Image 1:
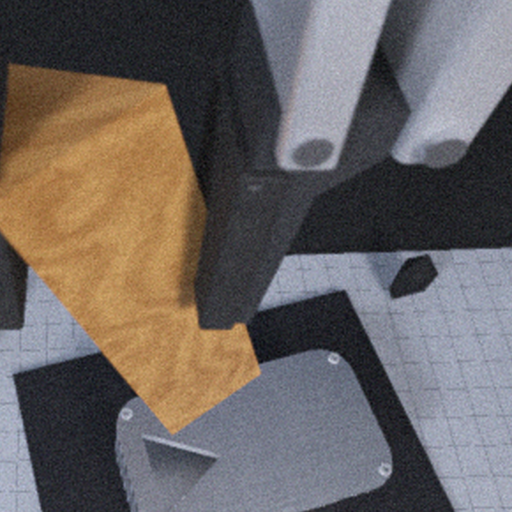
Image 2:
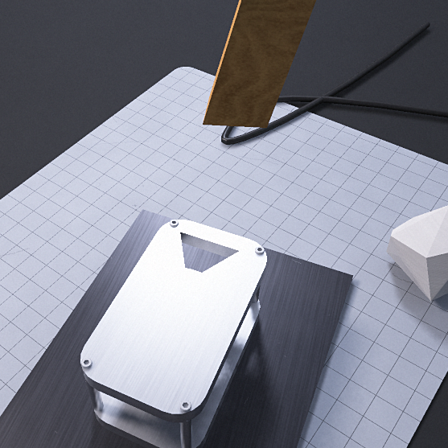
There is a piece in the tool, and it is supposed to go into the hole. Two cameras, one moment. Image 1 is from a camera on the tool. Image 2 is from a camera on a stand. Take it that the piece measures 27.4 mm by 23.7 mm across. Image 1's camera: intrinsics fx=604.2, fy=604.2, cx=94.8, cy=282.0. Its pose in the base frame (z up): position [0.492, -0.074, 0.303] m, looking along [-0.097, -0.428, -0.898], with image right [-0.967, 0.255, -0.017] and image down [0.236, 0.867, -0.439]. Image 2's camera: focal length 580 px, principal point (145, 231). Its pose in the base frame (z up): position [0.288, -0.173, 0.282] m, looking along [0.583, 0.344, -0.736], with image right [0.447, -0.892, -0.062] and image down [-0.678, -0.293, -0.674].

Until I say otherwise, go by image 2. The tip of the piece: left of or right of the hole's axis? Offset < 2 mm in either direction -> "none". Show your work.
Leading end at (226, 116), hole at (202, 254)
Gap along the axis ≈ 84.2 mm
Pushed straight in, it lands at (219, 259)
Its miss has a component of 17.3 px right
Scale that way ≈ 2.08 px/mm
Offset = 17.3 / 2.08 = 8.3 mm
Answer: right
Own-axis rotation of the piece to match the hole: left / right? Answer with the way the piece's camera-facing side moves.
right
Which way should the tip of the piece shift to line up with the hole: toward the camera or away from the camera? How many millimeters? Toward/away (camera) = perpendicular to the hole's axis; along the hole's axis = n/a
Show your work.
Leading end at (226, 116), hole at (202, 254)
Gap along the axis ≈ 84.2 mm
Pushed straight in, it lands at (219, 259)
Its miss has a component of 5.2 px toward the camera
Scale that way ≈ 1.59 px/mm
Offset = 5.2 / 1.59 = 3.3 mm
Answer: away, 3.3 mm
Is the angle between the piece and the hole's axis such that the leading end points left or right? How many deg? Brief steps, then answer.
Leading end at (226, 116)
30 mm back along its center line: (252, 37)
If it were straight, that would be at (229, 42)
The difference has a component of 23.4 px right
At about 2.98 px/mm, that's 23.4 / 2.98 = 7.9 mm
Its rear end leans asin(7.9 / 30) = 15° that way, so its leading end points left
Answer: left, 15°
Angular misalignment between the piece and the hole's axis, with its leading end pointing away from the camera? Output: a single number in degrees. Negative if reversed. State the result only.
-13
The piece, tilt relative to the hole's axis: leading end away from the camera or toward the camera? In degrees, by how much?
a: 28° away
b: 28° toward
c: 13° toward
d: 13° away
c
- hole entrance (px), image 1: (176, 467)
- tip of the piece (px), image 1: (199, 380)
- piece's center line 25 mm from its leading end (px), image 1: (176, 341)
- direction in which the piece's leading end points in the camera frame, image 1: [0.34, 0.49, 0.80]
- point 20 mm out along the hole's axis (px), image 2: (202, 226)
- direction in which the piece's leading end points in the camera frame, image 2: [-0.22, 0.78, 0.58]
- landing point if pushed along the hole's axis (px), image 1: (169, 444)
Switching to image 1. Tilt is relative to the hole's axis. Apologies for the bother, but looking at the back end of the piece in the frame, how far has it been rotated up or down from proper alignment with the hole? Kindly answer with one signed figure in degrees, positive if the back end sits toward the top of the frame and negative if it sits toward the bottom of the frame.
+5°
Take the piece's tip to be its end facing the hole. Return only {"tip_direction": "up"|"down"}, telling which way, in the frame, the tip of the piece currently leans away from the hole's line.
{"tip_direction": "down"}
